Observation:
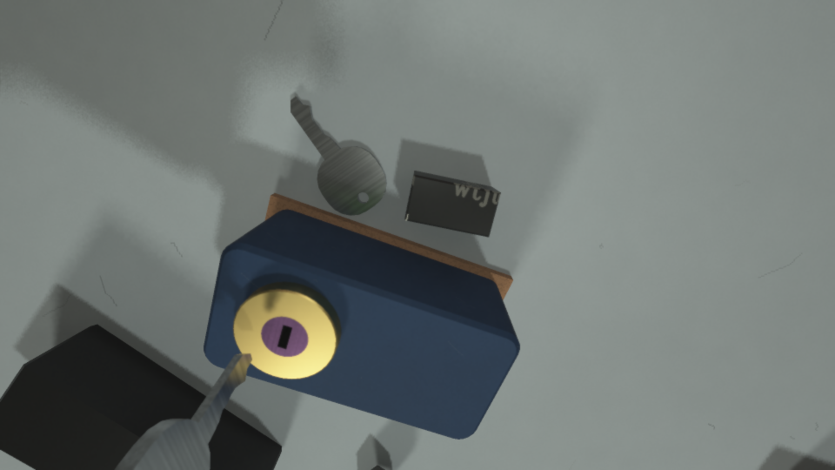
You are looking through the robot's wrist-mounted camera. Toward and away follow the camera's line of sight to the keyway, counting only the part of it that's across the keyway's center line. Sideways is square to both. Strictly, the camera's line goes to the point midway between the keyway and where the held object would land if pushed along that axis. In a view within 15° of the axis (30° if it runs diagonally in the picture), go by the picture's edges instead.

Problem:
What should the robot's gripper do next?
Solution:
Swing the held key's tail end 3° to the left and 5° nearer to the camera, pivoting on its tip. Roll it 21° clockwise, as seen from its tail end. Shift the held key 5.1 mm to the right and 5.0 mm nearer to the camera. Then guide it straight in.
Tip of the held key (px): [247, 356]
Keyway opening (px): [284, 337]
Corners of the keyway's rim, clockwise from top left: [283, 324], [292, 327], [286, 349], [277, 346]
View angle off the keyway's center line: 41°
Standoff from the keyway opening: 7.0 mm
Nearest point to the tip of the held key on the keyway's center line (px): [274, 353]
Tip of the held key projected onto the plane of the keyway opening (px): [259, 340]
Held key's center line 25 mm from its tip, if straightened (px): [184, 442]
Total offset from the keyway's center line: 7.1 mm
